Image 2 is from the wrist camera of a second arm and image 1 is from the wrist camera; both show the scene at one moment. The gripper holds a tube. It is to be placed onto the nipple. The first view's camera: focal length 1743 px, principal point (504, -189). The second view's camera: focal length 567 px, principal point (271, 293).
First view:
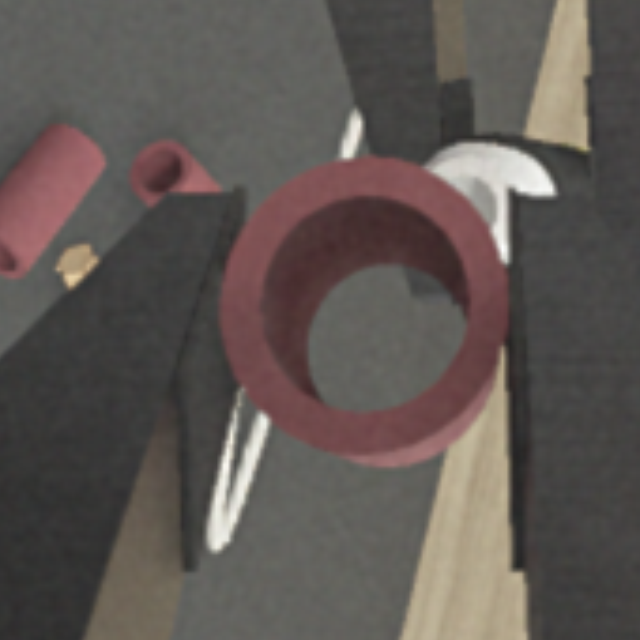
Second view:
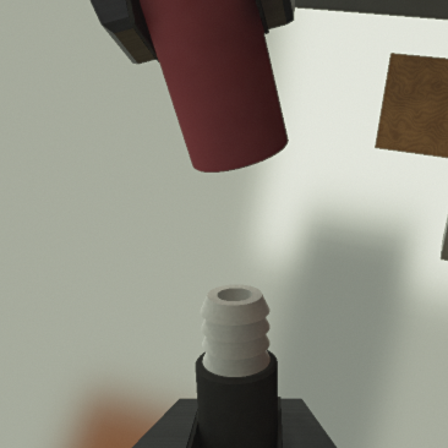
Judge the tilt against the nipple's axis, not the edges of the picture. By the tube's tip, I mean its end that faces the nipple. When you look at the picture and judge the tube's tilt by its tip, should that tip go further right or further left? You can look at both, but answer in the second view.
The tip should go further left.
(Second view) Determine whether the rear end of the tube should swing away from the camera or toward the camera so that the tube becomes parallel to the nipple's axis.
Away
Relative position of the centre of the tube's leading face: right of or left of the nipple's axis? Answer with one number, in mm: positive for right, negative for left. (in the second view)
+2
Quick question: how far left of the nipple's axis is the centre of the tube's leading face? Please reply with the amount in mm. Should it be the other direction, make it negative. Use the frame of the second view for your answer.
-2
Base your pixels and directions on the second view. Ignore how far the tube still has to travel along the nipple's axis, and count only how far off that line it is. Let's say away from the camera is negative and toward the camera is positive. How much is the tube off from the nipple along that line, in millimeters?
-10 mm
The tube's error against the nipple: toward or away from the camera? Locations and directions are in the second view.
Away
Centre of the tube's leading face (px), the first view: (388, 347)
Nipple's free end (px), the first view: (465, 209)
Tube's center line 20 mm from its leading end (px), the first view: (376, 322)
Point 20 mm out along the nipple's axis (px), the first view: (406, 208)
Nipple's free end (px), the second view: (234, 294)
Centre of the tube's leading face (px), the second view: (240, 153)
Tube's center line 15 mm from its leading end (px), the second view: (216, 64)
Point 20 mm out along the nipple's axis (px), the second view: (231, 177)
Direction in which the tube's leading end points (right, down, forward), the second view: [0.23, 0.84, 0.50]
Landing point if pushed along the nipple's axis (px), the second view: (243, 273)
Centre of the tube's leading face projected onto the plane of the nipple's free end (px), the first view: (457, 329)
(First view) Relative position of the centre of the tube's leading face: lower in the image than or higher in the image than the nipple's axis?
Lower
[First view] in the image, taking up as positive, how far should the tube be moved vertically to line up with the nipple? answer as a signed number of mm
+10 mm
